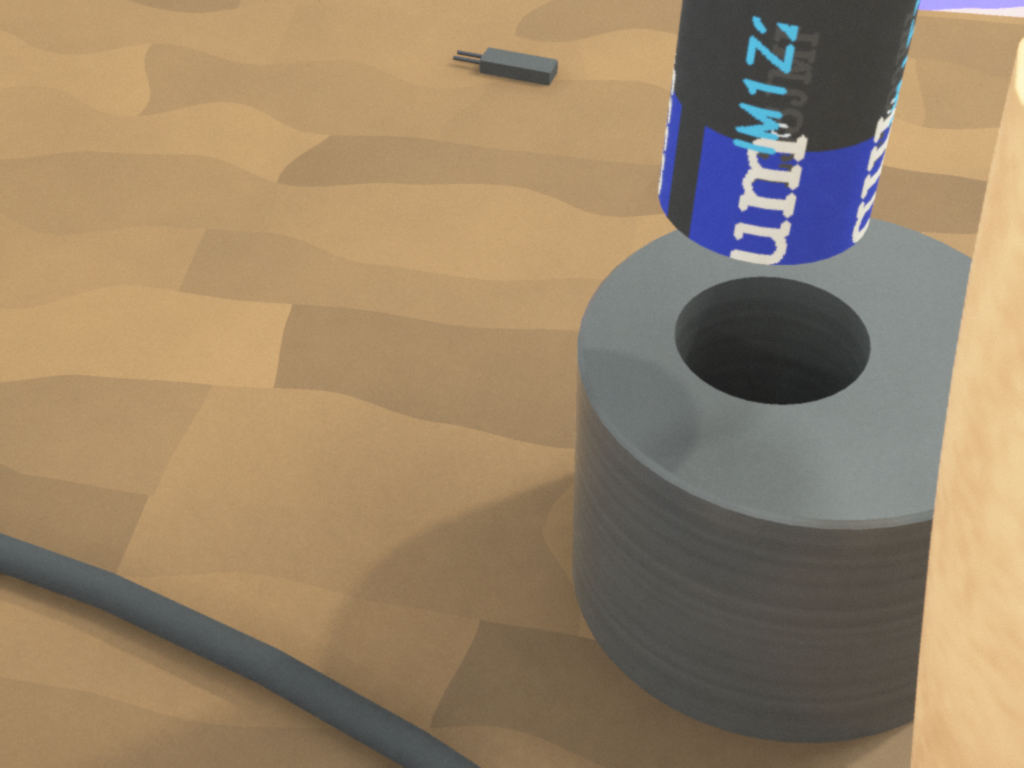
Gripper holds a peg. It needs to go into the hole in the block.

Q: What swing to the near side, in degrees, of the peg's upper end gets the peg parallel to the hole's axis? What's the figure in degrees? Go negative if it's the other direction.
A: 1
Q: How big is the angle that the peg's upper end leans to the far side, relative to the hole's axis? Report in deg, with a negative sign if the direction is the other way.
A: 1
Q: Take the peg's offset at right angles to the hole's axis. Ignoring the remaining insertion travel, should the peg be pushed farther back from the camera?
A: Yes.
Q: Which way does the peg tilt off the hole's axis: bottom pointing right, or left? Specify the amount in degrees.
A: Left, 3°
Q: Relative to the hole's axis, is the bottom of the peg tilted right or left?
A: Left
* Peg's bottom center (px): (763, 200)
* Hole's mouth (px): (772, 338)
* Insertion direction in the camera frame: [0.01, 0.74, 0.68]
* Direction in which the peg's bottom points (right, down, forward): [-0.05, 0.75, 0.67]
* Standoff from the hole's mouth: 28 mm
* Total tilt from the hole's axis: 3°
